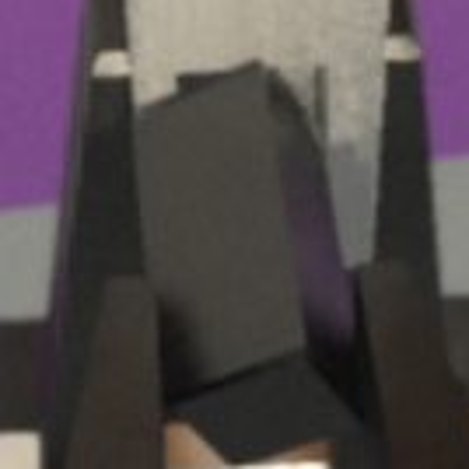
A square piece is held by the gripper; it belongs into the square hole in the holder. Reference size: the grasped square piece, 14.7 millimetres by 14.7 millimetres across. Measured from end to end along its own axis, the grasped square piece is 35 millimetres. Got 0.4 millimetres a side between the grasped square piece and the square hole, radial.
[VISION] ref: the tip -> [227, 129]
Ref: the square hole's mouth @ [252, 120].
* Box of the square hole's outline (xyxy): [175, 63, 329, 173]
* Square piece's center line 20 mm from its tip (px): [249, 283]
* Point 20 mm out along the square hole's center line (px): [266, 273]
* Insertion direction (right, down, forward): [-0.04, -0.81, 0.59]
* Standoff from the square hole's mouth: 1.4 mm
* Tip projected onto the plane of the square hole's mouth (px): [227, 119]
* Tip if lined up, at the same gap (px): [253, 130]

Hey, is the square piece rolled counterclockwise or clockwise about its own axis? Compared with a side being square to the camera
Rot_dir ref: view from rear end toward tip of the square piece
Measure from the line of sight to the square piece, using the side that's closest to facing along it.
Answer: Counterclockwise

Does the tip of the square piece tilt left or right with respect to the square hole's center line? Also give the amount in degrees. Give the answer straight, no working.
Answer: 3° left

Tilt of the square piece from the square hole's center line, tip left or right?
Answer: Left

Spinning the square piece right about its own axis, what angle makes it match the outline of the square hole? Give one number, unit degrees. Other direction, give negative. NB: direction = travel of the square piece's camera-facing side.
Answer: 26

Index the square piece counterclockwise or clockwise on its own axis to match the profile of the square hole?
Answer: Clockwise

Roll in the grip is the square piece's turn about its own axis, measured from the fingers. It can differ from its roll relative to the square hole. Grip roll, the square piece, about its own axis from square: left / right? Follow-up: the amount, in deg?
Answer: 26° left

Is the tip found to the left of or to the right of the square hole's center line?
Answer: Left
